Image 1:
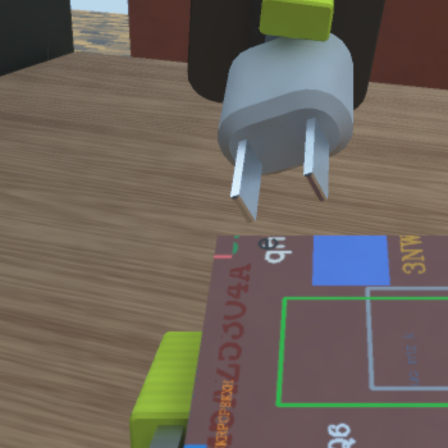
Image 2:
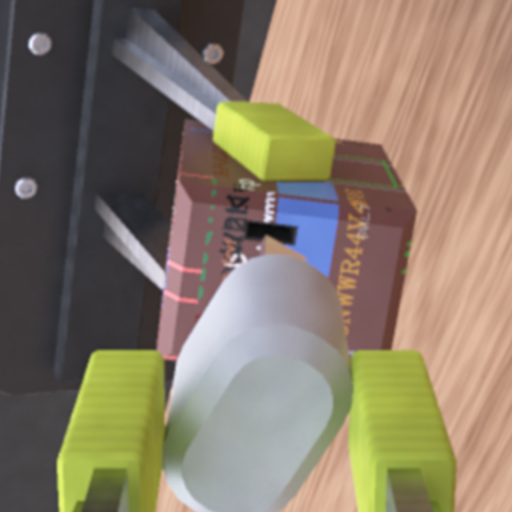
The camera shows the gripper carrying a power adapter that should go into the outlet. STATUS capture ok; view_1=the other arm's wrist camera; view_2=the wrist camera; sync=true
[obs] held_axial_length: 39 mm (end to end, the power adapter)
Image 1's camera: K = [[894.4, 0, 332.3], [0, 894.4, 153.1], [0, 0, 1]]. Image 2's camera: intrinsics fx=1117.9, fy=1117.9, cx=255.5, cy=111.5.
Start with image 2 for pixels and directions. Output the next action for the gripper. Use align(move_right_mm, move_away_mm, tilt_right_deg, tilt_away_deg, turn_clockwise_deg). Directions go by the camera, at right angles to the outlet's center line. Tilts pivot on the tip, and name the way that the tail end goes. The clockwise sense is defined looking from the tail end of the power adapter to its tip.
align(1.1, 6.0, 3, 0, -22)

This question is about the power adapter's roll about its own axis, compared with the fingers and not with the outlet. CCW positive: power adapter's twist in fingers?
-30°
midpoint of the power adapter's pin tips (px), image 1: [279, 200]
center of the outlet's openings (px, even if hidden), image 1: [311, 304]
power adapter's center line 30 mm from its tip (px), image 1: [288, 92]
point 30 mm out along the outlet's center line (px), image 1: [315, 176]
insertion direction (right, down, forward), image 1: [0.00, 0.59, -0.81]
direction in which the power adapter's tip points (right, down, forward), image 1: [-0.01, 0.63, -0.78]
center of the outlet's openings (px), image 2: [265, 271]
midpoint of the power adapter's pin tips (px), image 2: [259, 287]
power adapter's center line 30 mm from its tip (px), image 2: [257, 394]
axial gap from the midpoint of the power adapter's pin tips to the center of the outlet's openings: 20.5 mm
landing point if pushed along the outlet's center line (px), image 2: [254, 235]
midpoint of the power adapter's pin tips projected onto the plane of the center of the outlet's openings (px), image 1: [271, 291]
